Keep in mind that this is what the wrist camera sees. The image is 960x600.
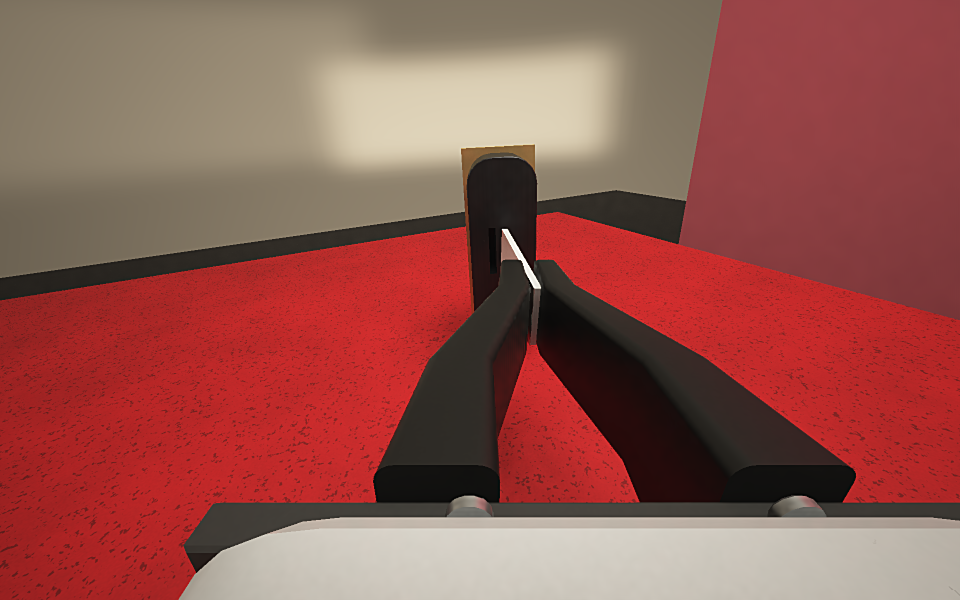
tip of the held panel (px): (503, 251)
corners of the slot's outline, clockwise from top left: (488, 228), (495, 227), (496, 273), (490, 273)
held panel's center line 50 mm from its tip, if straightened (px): (512, 298)
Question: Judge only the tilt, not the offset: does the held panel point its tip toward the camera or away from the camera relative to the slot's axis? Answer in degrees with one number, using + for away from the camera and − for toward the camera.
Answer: -4
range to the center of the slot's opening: 16.7 cm
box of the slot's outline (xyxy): [488, 227, 496, 273]
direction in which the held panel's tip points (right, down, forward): [-0.11, -0.47, 0.88]
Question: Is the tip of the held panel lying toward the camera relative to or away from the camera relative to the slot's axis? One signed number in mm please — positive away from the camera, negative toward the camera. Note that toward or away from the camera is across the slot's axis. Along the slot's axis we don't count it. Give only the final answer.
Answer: 0
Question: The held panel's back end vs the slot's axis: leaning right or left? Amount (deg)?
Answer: right, 6 deg
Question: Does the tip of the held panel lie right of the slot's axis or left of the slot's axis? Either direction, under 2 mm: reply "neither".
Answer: right
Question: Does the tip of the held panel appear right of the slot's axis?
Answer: yes
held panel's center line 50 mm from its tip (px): (530, 306)
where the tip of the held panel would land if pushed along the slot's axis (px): (503, 249)
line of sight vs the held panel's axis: 23 deg
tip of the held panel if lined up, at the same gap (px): (493, 253)
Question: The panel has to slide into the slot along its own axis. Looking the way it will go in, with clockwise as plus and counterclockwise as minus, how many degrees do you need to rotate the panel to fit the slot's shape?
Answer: -3°
